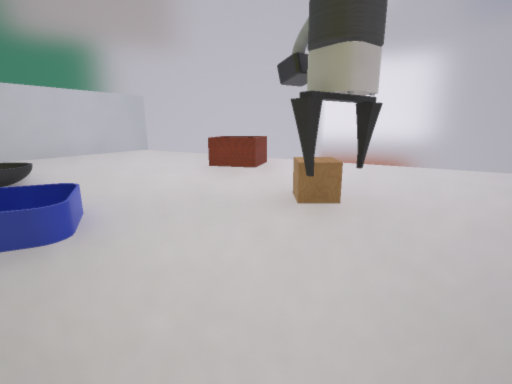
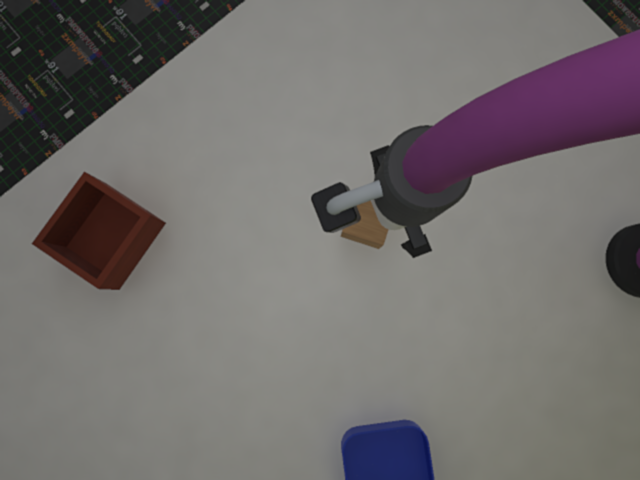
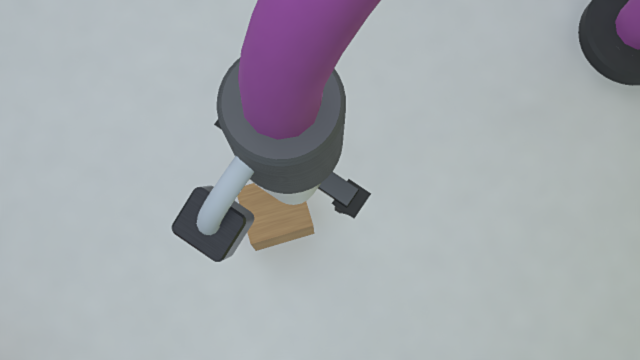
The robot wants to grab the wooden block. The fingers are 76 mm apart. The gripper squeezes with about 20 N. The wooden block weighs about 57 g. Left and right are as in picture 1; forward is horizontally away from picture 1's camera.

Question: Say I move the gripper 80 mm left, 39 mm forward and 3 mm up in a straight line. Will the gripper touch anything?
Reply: Yes
